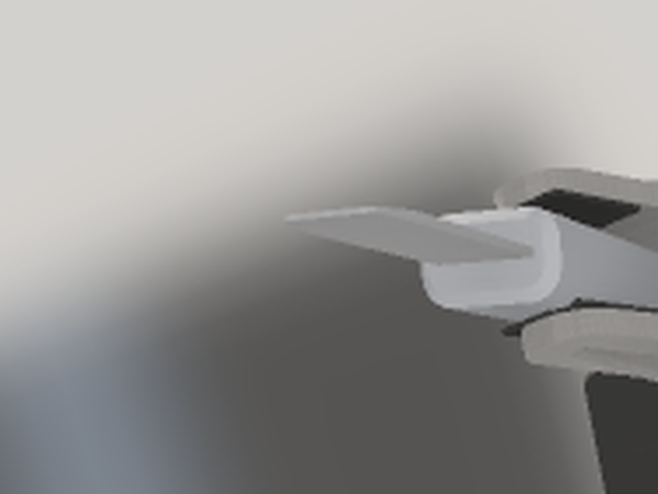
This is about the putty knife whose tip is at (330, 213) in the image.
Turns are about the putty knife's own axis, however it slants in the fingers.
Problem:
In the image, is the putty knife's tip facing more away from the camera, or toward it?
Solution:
Toward

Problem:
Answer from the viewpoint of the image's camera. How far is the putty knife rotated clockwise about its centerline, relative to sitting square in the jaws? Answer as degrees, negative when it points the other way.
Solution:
11
